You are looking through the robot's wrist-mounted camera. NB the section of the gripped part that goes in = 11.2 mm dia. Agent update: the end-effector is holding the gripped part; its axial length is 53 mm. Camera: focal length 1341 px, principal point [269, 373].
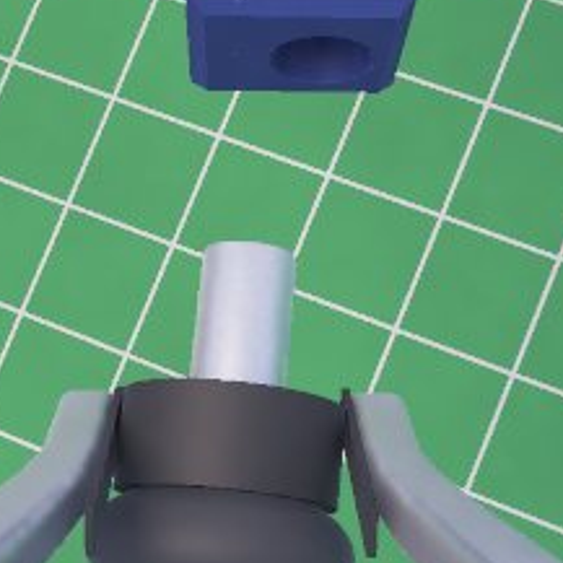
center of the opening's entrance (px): [321, 60]
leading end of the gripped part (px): [250, 254]
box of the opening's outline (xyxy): [269, 37, 373, 82]
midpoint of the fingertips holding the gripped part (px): [232, 406]
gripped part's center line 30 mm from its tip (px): [224, 504]
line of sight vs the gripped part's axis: 74 degrees
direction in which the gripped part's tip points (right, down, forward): [0.09, -0.98, 0.20]
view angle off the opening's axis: 65 degrees
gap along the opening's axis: 24.8 mm
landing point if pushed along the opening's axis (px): [251, 61]
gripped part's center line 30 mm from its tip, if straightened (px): [248, 505]
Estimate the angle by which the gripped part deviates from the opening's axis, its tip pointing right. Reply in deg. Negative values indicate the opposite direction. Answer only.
+5
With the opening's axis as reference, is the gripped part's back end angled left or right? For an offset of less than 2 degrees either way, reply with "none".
left
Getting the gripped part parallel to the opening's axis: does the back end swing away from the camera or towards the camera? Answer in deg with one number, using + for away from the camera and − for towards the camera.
0
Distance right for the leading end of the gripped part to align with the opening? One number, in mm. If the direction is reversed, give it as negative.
+8.6
